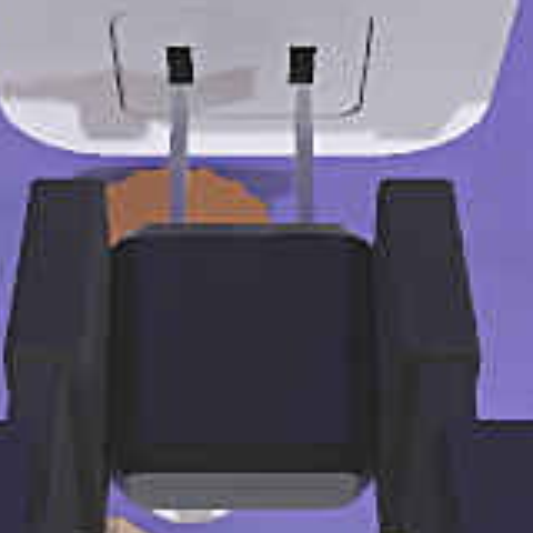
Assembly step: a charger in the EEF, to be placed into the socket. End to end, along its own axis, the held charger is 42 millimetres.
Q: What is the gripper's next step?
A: It's lined up and straight, so push it straight in.
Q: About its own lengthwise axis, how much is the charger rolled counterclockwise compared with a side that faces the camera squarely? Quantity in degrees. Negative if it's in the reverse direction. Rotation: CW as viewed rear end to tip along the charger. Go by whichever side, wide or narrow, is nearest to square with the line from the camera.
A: 0
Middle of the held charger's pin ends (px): (241, 102)
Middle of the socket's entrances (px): (241, 66)
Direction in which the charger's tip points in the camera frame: [0.00, -0.92, 0.40]
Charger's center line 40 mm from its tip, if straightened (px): (241, 475)
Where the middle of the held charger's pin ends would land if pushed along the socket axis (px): (241, 67)
